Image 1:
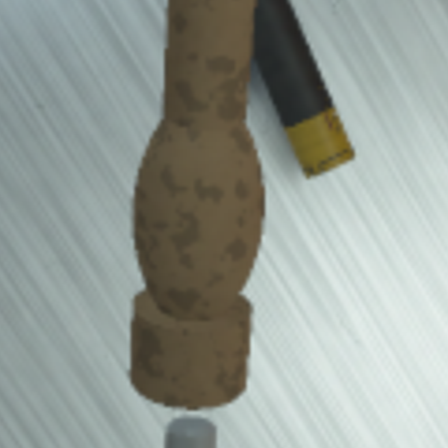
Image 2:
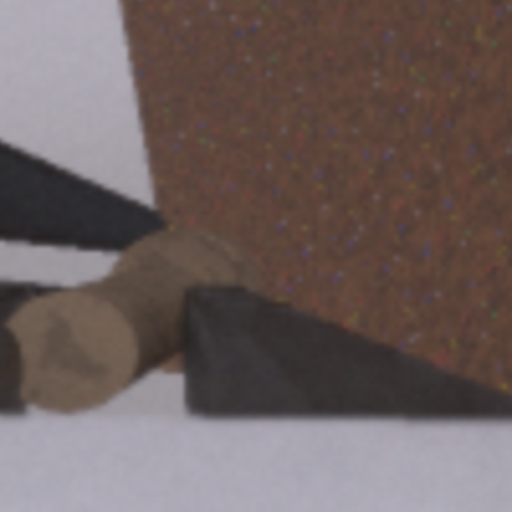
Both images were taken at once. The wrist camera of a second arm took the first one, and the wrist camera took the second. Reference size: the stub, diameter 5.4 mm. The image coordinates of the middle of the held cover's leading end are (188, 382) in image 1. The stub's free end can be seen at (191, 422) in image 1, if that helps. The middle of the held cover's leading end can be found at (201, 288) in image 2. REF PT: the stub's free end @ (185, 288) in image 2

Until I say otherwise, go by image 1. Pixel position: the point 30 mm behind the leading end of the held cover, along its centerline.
(205, 102)
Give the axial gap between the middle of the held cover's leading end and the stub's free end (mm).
3.9 mm
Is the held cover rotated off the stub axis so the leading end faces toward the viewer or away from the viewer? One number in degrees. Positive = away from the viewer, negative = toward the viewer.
+11
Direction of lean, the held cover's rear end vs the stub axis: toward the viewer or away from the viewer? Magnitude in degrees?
toward, 11°
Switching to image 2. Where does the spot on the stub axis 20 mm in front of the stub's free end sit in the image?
(197, 300)
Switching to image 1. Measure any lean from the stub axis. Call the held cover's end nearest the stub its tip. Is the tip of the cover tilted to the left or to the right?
The tip is tilted to the left.
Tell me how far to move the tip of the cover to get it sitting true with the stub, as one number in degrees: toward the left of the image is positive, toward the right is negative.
-2°
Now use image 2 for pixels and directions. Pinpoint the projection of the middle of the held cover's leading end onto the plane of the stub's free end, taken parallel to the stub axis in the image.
(199, 285)
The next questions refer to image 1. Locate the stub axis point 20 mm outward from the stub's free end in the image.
(196, 233)
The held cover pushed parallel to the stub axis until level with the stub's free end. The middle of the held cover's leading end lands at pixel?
(187, 417)
